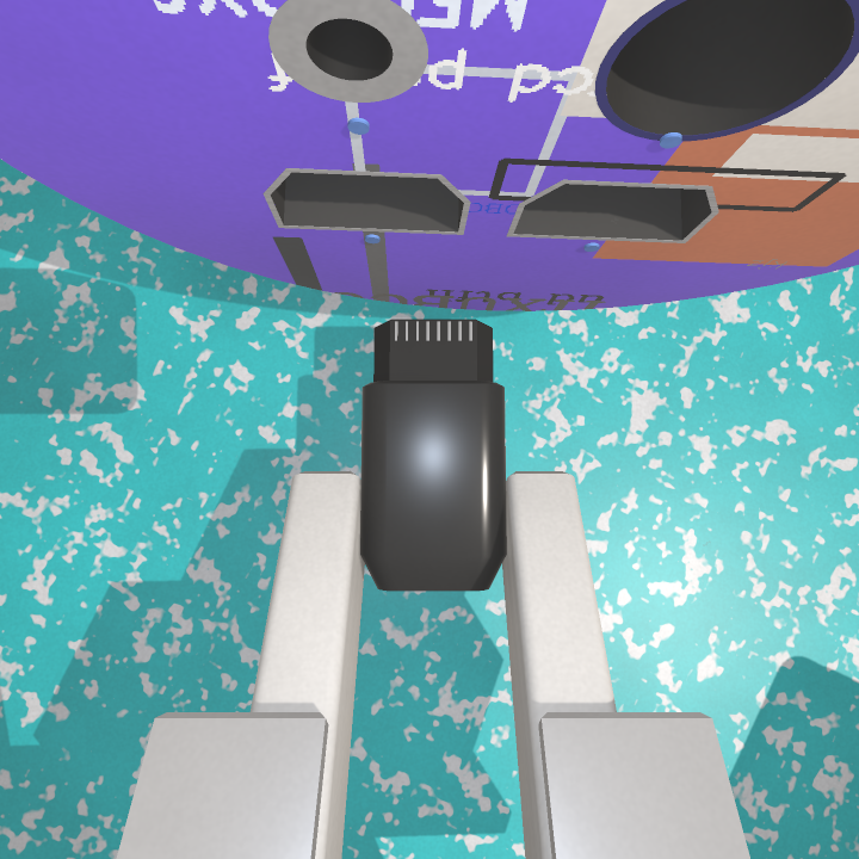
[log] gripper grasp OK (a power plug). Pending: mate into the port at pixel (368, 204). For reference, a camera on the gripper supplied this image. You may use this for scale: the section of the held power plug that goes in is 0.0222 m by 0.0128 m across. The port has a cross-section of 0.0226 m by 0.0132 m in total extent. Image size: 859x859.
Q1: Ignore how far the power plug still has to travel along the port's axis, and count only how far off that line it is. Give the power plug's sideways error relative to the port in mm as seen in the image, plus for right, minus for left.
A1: +10 mm

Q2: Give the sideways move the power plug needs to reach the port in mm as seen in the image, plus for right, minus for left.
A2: -10 mm

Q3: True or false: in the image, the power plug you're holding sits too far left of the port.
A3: False

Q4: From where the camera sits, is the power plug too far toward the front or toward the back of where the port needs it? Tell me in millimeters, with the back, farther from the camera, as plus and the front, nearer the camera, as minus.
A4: +43 mm

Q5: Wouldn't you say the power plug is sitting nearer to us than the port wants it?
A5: No
